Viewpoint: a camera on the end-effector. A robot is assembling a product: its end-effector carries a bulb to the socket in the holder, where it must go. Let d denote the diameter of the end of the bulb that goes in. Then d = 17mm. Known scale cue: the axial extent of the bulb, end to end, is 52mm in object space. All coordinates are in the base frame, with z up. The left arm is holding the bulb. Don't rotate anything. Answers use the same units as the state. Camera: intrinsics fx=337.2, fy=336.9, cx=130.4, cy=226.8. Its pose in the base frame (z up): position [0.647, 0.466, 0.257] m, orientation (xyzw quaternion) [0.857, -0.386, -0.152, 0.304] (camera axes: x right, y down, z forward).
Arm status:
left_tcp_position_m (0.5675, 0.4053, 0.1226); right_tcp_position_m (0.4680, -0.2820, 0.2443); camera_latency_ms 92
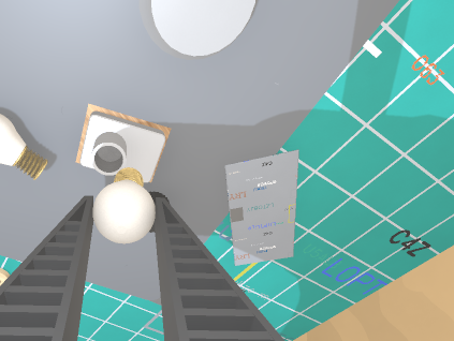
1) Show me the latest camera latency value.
92 ms

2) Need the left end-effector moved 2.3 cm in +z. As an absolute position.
(0.5675, 0.4053, 0.1456)
